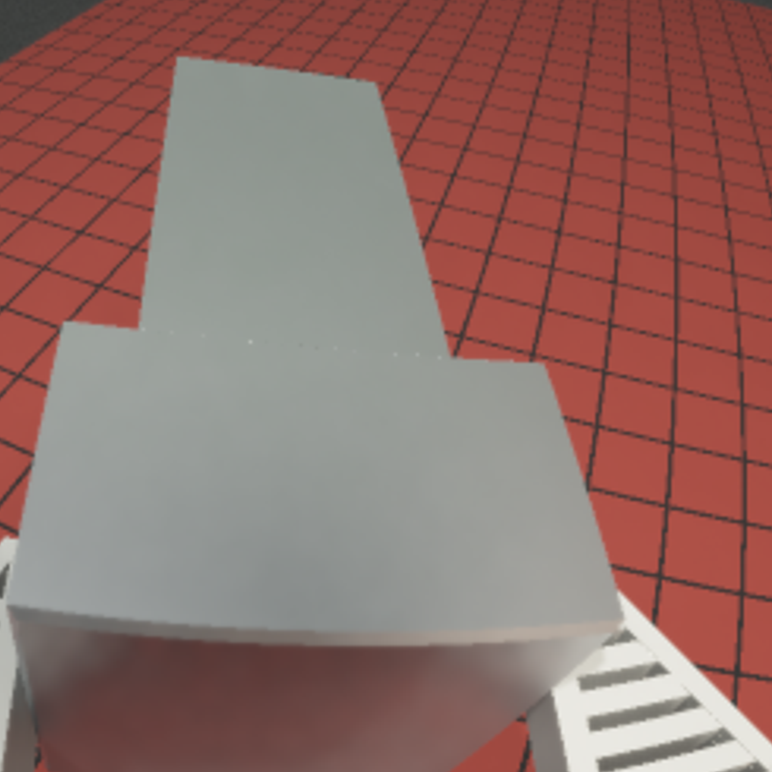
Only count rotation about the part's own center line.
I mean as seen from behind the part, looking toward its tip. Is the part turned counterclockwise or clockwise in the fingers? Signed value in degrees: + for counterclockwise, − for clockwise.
-11

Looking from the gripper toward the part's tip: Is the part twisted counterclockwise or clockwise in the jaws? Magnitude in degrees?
clockwise, 11°

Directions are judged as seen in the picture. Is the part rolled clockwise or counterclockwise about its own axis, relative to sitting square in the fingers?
clockwise
